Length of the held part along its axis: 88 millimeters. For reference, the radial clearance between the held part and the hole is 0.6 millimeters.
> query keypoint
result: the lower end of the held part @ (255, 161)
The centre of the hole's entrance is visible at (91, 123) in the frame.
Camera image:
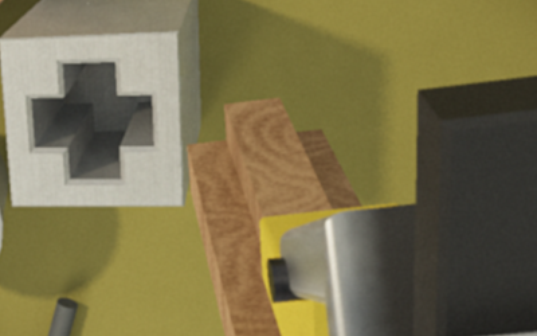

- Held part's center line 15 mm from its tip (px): (269, 198)
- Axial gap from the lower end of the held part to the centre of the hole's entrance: 0.0200 m
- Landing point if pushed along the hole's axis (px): (256, 130)
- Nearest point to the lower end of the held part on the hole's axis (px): (76, 151)
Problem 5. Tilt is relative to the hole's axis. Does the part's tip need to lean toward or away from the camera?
It needs to lean away from the camera.
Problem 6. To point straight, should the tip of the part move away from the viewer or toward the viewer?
away
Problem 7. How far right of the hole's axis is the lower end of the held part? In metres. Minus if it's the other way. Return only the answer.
0.0321
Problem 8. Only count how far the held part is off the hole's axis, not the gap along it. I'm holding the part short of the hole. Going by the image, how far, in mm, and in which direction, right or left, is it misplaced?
32.1 mm, right
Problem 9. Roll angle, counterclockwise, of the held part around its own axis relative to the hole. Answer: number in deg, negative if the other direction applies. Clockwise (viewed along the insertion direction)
3
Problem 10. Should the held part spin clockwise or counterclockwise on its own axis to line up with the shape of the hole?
Clockwise
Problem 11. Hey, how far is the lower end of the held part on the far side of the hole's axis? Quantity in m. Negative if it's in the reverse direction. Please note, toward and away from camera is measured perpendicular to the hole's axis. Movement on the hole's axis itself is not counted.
-0.0075
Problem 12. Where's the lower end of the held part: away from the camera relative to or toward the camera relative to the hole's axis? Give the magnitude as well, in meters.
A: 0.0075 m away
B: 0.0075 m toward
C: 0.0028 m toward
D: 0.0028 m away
B
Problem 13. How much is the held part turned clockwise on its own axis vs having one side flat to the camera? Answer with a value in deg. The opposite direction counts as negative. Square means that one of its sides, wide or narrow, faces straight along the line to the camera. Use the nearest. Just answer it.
15
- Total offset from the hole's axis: 0.0330 m
